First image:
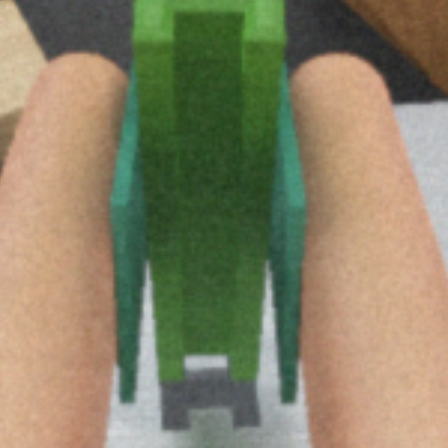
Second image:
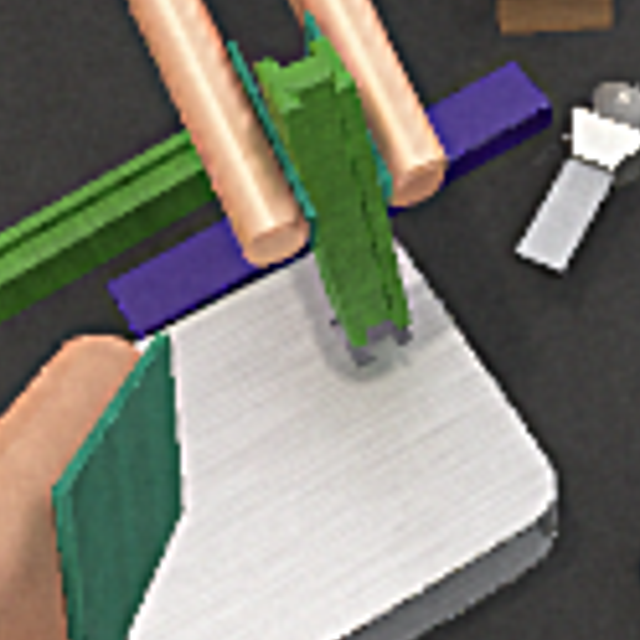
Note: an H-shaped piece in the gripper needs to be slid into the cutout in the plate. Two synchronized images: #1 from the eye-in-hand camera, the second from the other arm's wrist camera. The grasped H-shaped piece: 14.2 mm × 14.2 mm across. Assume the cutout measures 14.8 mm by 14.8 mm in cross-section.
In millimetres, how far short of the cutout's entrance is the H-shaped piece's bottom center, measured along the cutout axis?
9.6 mm

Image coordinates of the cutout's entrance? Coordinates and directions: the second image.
[371, 329]

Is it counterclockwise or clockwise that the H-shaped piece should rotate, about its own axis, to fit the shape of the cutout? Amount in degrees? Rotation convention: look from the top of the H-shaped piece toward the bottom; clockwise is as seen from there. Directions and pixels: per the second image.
Counterclockwise, 4 degrees

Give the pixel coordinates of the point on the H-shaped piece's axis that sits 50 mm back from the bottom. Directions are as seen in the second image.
[329, 165]

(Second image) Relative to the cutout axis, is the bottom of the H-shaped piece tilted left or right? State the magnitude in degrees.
Right, 1 degree

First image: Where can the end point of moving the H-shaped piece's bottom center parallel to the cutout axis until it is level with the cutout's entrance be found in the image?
[207, 376]

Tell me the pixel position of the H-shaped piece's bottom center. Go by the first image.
[208, 339]

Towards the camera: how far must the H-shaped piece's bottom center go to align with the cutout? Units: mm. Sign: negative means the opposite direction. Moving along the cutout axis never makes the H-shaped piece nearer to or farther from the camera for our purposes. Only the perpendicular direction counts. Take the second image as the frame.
-2.1

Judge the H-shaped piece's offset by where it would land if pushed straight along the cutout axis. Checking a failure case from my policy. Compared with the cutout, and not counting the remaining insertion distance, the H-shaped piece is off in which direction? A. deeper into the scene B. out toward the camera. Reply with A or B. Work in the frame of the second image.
B

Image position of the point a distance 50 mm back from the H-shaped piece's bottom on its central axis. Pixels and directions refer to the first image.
[208, 133]

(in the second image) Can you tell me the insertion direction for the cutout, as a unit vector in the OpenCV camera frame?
[0.02, 0.50, 0.86]

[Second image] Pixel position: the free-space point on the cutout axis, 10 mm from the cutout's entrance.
[366, 308]

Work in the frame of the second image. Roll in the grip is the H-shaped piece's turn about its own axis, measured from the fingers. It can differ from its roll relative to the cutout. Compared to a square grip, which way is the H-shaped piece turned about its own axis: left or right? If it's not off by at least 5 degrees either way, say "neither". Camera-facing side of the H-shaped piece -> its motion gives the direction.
neither

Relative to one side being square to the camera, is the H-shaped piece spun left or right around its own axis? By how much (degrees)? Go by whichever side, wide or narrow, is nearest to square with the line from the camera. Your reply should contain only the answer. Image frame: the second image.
Right, 11 degrees

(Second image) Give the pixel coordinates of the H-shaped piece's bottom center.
[371, 316]

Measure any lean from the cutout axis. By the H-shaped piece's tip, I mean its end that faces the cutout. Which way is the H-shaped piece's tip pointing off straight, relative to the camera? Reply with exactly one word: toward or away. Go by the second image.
toward

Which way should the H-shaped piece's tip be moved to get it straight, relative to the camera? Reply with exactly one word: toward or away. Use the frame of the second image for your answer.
away

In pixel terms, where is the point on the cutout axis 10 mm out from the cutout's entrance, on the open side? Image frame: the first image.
[208, 350]

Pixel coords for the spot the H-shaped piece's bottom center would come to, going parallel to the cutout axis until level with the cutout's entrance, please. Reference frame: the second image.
[376, 336]

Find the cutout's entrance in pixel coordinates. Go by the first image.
[208, 387]

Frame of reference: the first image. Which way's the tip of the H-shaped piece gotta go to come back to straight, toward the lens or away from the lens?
Toward

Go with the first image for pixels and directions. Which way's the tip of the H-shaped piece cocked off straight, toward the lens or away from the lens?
Away
